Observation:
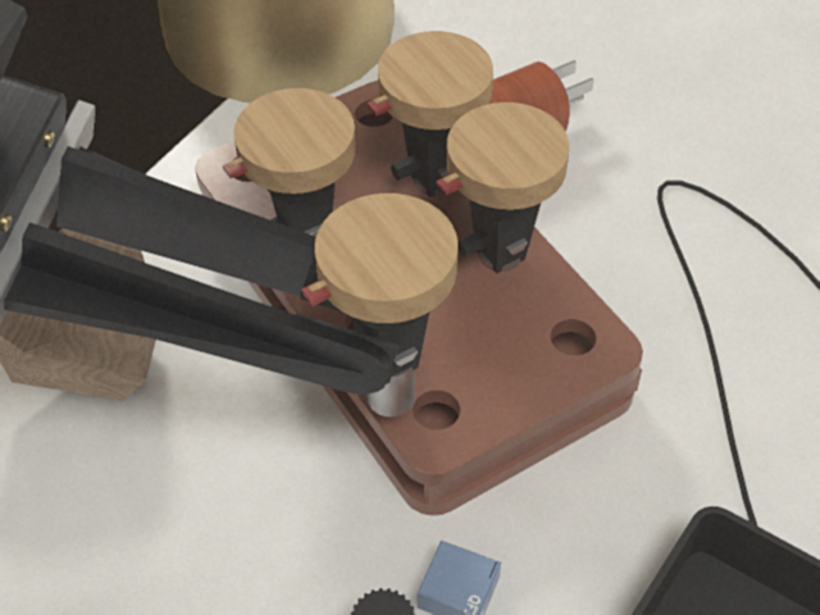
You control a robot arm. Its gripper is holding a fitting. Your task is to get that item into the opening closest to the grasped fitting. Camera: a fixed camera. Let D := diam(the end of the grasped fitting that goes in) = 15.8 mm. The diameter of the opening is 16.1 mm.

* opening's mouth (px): (436, 409)
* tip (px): (391, 397)
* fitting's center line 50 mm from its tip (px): (388, 303)
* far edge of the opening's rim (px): (436, 390)
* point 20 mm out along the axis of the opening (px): (437, 375)
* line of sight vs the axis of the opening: 34°
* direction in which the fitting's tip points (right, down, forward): [0.01, 0.62, 0.78]
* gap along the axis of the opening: 7.1 mm
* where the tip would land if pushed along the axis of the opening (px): (391, 410)
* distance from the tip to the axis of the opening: 15.0 mm
